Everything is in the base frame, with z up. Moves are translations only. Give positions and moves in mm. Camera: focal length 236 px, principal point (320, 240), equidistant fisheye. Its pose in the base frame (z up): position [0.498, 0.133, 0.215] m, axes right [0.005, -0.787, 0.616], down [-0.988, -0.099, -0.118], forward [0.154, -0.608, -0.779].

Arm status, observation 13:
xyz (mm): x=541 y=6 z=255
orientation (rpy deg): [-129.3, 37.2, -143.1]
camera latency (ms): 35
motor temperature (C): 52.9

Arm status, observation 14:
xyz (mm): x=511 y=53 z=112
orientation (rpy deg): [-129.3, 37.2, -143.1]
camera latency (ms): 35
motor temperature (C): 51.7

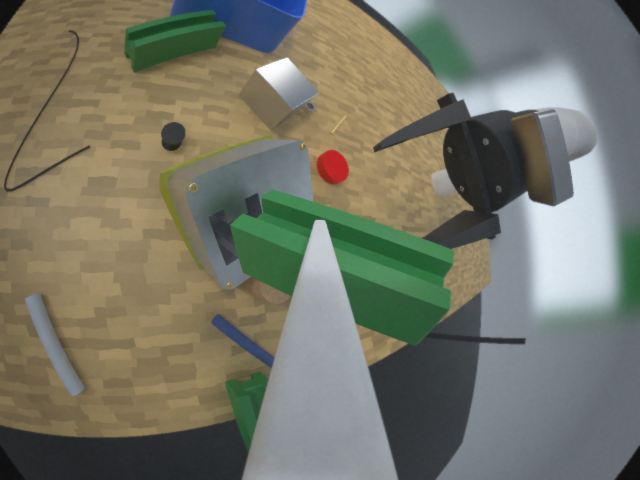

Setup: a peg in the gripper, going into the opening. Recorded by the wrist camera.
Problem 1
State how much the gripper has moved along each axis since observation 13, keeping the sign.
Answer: x=-30 y=47 z=-143

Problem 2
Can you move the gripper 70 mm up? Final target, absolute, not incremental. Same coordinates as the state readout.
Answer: x=511 y=53 z=182

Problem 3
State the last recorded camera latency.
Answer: 35 ms
